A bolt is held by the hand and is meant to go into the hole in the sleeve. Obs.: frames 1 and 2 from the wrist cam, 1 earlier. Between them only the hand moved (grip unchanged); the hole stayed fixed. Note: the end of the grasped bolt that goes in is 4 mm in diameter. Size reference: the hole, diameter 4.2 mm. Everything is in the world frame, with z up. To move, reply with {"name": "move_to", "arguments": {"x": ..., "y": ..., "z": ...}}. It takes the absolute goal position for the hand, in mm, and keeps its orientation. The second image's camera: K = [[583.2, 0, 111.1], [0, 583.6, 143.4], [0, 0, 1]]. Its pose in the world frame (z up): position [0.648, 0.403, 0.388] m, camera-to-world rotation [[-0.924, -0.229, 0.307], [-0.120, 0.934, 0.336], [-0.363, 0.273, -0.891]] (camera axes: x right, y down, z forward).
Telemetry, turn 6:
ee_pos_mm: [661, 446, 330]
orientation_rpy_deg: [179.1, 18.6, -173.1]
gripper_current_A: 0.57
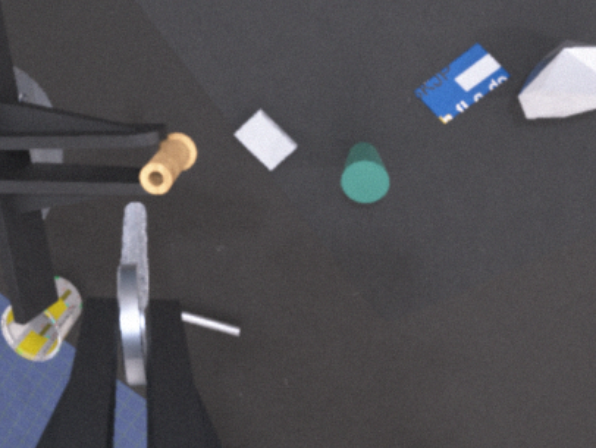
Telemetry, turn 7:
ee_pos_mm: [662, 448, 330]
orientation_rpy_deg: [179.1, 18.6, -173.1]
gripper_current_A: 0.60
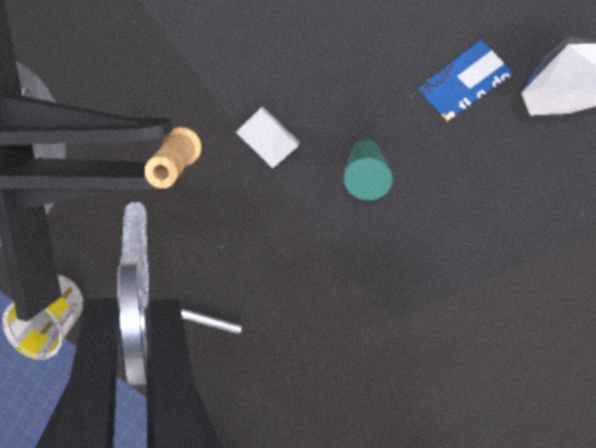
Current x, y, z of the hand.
[662, 448, 330]
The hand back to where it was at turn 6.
{"name": "move_to", "arguments": {"x": 661, "y": 446, "z": 330}}
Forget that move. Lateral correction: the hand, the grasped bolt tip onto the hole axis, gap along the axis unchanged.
{"name": "move_to", "arguments": {"x": 666, "y": 455, "z": 330}}
